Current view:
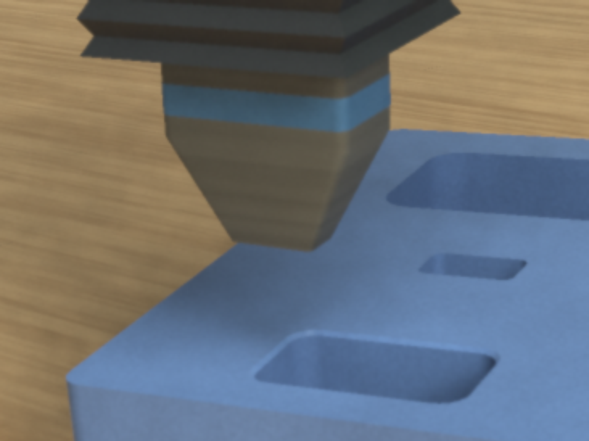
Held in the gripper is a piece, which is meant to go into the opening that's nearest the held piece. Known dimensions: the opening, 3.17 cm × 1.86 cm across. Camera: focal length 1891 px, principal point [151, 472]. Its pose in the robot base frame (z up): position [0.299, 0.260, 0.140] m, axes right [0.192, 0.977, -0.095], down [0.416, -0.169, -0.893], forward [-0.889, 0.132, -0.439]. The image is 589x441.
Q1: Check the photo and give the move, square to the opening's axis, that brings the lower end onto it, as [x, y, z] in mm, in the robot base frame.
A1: [2.6, 11.6, 0.0]

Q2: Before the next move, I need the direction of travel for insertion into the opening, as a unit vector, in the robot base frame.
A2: [0.00, 0.00, -1.00]

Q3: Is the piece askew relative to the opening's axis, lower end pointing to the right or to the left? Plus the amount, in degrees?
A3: 1° left

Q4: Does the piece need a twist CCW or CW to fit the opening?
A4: It needs a 3° twist CCW.

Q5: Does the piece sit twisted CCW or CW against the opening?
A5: It sits twisted 3° CW.

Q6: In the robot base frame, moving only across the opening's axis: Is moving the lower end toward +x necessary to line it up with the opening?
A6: yes

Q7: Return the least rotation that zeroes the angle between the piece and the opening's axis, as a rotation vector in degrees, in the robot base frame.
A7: [1, 0, 0]

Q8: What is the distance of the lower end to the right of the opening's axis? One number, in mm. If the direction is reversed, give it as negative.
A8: -11.9

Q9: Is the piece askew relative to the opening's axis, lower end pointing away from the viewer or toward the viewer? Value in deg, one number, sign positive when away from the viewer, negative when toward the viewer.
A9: 0
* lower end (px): [281, 239]
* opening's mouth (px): [374, 364]
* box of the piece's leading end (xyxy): [230, 226, 333, 252]
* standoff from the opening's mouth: 19.9 mm
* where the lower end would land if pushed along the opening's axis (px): [290, 371]
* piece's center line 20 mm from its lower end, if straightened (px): [271, 97]
